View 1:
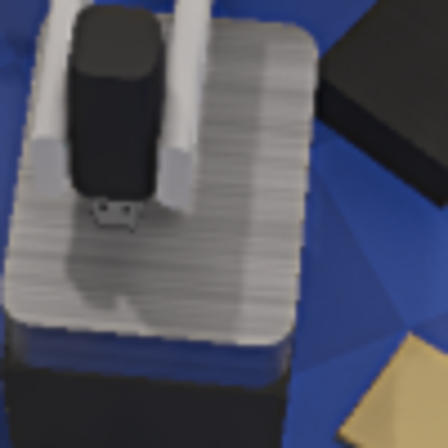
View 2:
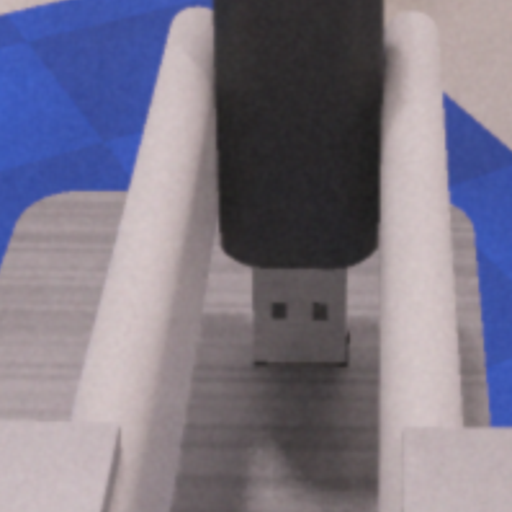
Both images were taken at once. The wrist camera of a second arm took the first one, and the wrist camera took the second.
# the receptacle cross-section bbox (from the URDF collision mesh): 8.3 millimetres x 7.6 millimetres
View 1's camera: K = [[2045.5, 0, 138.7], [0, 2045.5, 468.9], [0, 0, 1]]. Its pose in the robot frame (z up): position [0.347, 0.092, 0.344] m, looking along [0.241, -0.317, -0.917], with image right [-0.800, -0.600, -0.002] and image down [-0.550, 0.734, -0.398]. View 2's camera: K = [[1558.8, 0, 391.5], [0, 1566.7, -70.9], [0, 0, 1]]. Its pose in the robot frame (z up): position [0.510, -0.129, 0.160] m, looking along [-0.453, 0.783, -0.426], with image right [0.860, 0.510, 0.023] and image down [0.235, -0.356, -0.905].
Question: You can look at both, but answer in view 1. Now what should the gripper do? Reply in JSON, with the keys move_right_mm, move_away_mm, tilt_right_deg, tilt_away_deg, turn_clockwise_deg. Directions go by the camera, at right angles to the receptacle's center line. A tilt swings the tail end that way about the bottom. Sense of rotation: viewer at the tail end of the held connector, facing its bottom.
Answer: {"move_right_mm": -0.1, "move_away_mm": 0.0, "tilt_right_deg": 0, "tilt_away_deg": 0, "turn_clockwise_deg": 0}
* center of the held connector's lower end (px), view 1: x=118, y=206
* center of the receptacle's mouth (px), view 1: x=117, y=207
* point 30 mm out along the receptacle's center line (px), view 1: x=114, y=98
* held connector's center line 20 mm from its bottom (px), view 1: x=116, y=136
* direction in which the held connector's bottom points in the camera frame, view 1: [0.00, 0.40, 0.92]
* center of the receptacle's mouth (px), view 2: x=303, y=337
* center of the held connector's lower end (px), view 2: x=301, y=336
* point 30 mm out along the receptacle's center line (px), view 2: x=302, y=42
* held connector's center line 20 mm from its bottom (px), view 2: x=301, y=145
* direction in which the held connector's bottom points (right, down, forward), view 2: [-0.02, 0.90, 0.43]
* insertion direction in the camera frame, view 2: [-0.02, 0.90, 0.43]
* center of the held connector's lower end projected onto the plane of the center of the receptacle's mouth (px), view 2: x=301, y=337
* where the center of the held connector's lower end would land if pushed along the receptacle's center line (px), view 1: x=118, y=207

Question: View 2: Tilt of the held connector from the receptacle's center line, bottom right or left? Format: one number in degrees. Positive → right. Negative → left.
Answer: 0
